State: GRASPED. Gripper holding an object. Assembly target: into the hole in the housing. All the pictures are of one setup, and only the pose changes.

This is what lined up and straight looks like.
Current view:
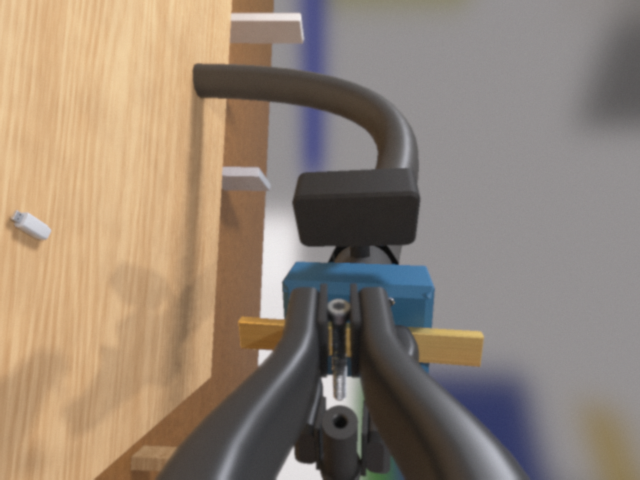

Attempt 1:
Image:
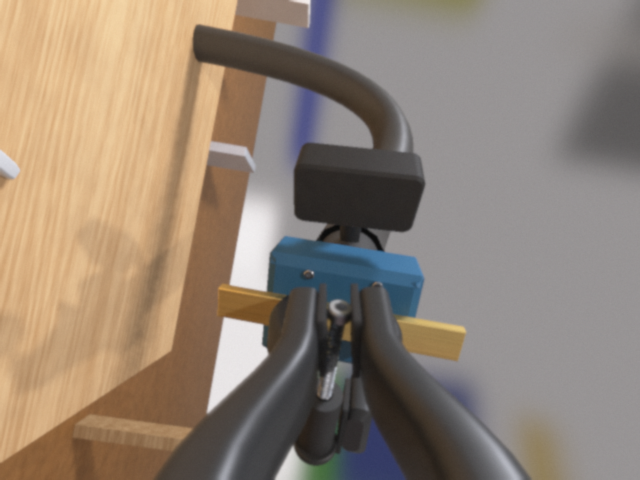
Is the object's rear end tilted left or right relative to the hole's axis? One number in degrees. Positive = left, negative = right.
0

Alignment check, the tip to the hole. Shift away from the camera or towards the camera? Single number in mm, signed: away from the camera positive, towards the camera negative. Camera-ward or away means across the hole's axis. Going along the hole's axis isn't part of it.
0

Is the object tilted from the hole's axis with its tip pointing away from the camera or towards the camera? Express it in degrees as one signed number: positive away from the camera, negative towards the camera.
0
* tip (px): [324, 393]
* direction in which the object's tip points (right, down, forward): [-0.12, 0.88, 0.46]

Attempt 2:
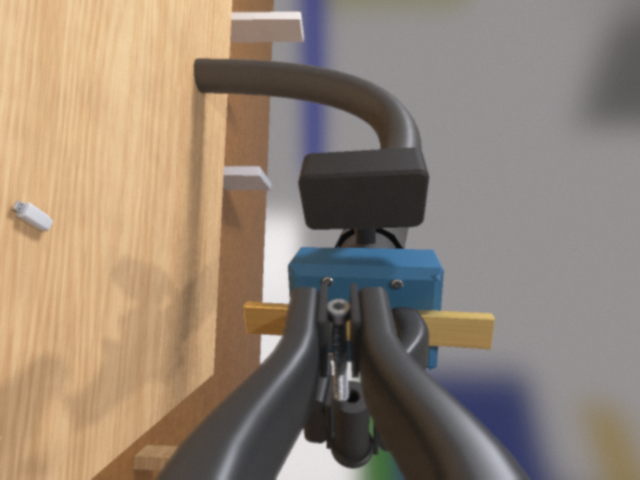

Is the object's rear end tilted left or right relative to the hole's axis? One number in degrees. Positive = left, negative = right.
1

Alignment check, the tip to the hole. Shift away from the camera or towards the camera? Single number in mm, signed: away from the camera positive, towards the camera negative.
1

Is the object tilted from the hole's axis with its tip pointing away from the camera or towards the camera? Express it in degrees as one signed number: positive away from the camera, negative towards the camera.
0
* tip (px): [341, 395]
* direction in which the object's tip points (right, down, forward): [0.05, 0.89, 0.45]

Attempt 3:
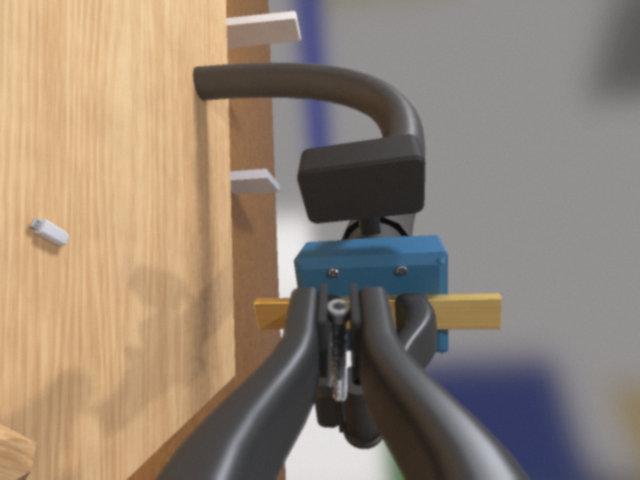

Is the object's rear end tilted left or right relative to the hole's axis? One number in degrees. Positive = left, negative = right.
-5

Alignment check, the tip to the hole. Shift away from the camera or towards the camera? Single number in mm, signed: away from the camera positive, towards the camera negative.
5

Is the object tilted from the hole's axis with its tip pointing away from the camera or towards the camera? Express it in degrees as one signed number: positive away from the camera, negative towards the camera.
0
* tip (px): [339, 395]
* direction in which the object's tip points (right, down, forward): [0.03, 0.89, 0.45]

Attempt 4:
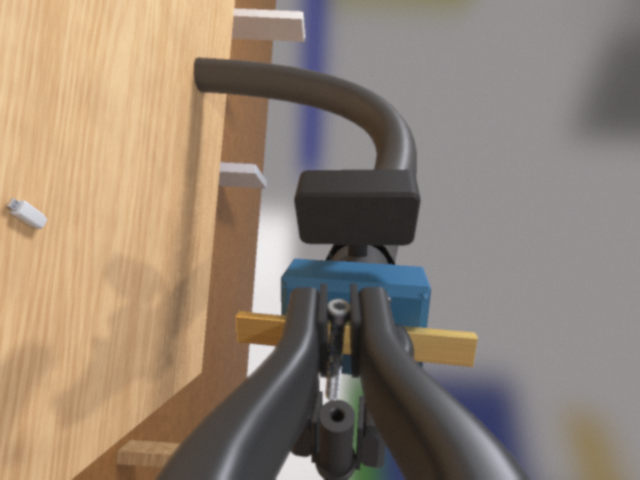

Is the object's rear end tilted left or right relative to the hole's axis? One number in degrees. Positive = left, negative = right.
-2

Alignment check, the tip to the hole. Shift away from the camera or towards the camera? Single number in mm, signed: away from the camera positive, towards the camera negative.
2

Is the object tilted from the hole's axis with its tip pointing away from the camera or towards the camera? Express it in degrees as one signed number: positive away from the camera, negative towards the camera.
0
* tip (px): [331, 395]
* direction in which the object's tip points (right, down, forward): [-0.05, 0.89, 0.45]

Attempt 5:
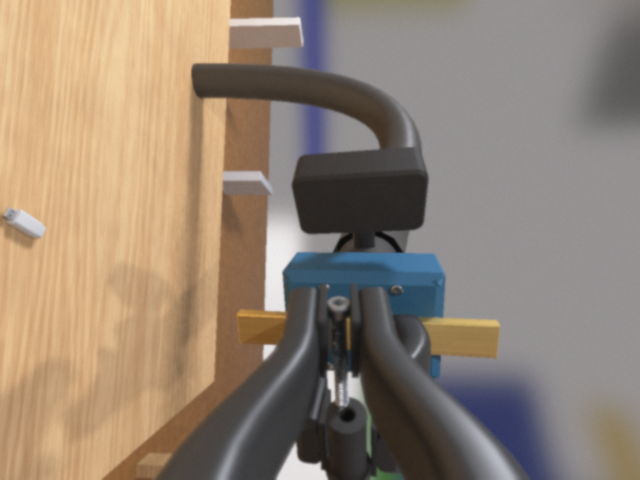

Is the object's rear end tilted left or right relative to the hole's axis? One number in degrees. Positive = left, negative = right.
0

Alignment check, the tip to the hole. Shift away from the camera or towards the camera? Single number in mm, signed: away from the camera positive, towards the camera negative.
-4

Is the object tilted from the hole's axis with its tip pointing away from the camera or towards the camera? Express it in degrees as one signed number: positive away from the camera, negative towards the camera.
-5
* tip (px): [341, 401]
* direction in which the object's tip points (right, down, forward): [0.05, 0.93, 0.35]
